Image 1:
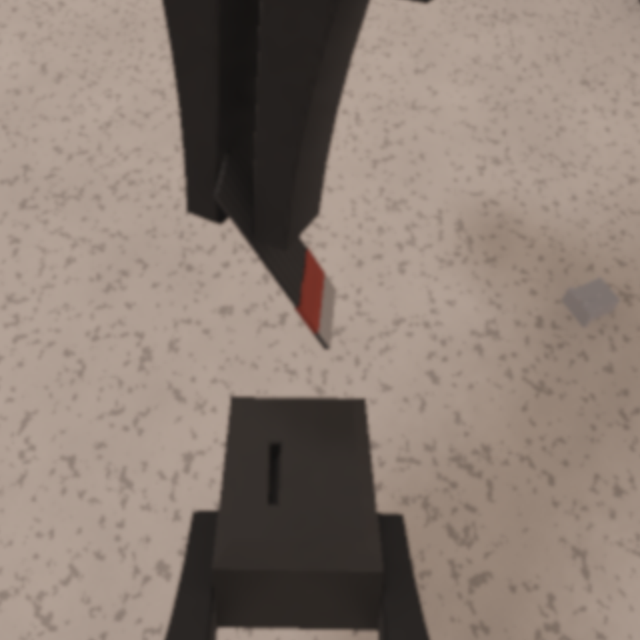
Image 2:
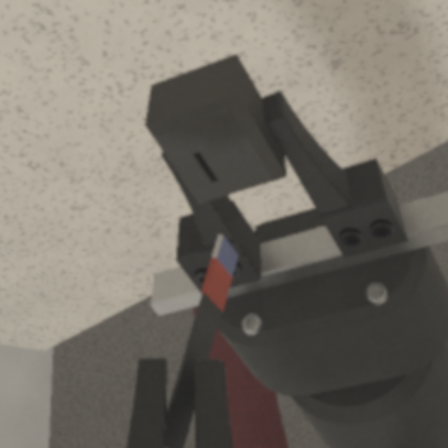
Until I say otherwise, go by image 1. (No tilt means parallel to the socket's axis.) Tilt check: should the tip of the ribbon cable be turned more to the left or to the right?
left

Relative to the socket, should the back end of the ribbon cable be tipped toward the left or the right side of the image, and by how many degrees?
Toward the right side, 23.7 degrees

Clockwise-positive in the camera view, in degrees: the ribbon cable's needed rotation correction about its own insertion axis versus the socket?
-9.8°

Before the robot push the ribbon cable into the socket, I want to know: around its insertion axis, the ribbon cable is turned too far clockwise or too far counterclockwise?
Too far clockwise

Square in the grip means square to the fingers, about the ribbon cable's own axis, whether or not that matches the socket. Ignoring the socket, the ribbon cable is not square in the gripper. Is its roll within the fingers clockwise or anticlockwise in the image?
Anticlockwise

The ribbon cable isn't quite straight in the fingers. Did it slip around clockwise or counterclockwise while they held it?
It slipped around counterclockwise, 22.0 degrees.

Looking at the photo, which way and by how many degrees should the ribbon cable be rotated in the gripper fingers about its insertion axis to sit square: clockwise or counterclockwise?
clockwise, 22.0°

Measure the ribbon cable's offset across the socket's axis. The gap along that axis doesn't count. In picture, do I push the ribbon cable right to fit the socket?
No

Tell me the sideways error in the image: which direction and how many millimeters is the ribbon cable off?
Right, 7.8 mm

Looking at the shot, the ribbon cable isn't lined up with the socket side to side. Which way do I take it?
Left

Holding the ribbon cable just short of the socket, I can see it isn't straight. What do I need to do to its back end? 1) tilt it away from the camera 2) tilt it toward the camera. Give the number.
1

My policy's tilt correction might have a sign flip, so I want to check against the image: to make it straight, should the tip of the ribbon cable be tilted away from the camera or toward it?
The tip should be tilted toward the camera.

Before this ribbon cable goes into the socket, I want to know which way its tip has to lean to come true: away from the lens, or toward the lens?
Toward the lens

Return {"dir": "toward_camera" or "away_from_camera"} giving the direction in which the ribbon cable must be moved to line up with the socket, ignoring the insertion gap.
{"dir": "toward_camera"}

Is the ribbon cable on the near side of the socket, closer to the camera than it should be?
No

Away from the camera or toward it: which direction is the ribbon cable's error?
Away from the camera.
